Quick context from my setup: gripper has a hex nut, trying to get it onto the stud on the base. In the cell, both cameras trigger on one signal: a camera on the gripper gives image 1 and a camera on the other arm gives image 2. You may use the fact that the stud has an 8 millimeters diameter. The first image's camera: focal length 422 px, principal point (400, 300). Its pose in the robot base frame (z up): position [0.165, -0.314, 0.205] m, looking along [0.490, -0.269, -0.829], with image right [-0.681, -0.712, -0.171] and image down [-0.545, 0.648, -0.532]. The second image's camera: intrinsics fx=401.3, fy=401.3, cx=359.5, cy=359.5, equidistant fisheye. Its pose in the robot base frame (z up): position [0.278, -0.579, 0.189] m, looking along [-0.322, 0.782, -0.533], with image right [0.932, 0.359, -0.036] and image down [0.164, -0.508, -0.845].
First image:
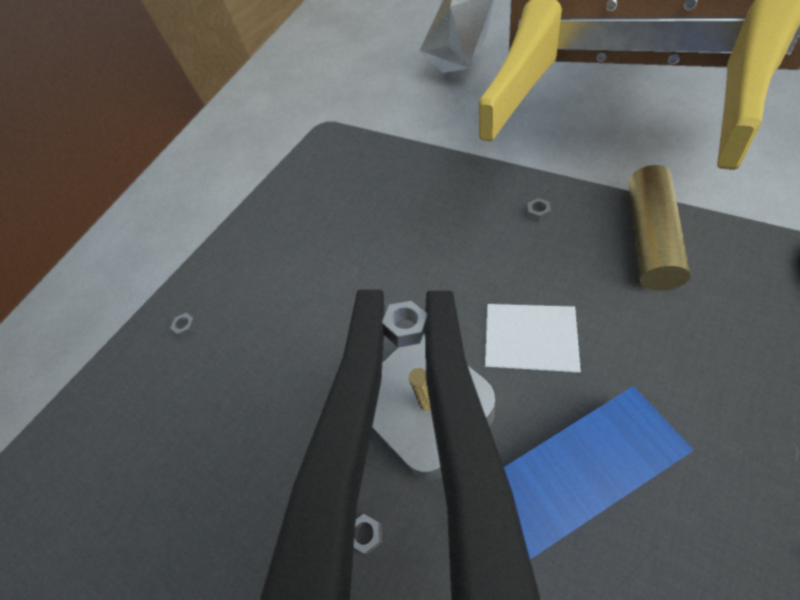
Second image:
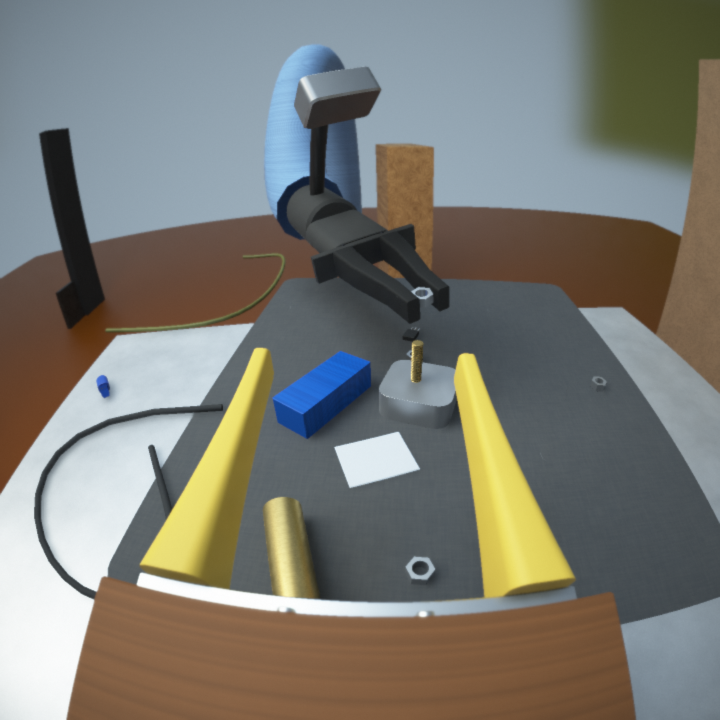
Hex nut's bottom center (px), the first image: (404, 330)
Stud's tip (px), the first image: (418, 376)
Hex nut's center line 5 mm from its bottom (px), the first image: (404, 321)
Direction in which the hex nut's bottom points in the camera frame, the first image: [0.00, 0.64, 0.77]
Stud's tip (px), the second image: (417, 342)
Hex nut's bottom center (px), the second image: (422, 301)
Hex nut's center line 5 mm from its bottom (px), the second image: (421, 295)
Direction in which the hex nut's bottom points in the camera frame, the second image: [0.14, 0.73, 0.67]
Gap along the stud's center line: 32.2 mm
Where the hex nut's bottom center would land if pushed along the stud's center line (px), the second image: (420, 344)
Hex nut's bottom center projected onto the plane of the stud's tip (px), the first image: (417, 368)
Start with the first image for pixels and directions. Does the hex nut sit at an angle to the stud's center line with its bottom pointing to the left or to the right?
Left
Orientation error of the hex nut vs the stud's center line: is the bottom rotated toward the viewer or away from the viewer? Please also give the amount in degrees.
4 degrees toward
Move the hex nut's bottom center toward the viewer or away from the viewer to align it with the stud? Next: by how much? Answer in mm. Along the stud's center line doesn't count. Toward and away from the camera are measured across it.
3.2 mm toward
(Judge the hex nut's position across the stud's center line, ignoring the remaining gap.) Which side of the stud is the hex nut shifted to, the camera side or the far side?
The far side, 3.2 mm.
